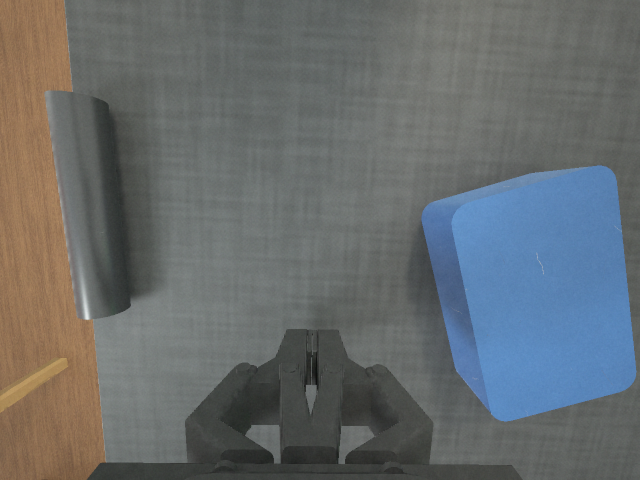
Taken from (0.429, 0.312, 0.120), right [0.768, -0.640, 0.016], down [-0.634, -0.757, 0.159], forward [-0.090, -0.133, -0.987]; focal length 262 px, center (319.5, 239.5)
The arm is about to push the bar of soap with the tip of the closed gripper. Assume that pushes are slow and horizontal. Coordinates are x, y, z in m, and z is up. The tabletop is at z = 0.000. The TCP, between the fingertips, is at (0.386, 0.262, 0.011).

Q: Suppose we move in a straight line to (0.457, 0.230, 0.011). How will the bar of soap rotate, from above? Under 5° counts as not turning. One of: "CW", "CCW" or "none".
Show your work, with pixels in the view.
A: The push goes from (312, 344) to (481, 300).
In the view, it goes mostly right.
The center of mass is at (521, 291). Projected to the push's height, it's at (517, 289).
The push's line passes through the center of mass.
Pushing right, through the center of mass, slides it with almost no turn.
Answer: none

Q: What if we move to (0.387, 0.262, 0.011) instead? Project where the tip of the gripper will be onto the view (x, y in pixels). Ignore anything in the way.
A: (314, 343)

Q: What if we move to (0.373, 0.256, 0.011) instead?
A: (298, 372)

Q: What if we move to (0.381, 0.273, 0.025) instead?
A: (284, 353)

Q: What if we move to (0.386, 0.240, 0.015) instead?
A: (343, 385)

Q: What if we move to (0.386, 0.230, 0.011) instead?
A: (357, 394)
